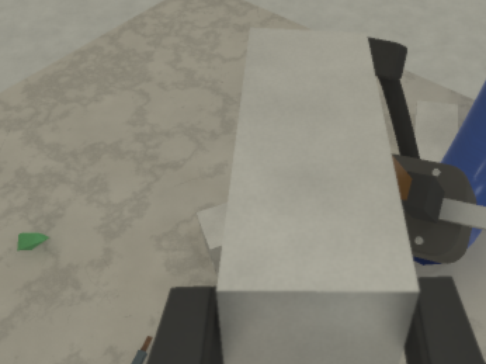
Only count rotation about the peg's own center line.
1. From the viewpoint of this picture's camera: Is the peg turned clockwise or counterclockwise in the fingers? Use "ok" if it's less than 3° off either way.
clockwise
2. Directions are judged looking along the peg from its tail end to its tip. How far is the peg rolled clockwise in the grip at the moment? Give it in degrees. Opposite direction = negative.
4.0
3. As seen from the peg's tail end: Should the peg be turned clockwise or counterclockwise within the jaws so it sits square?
counterclockwise
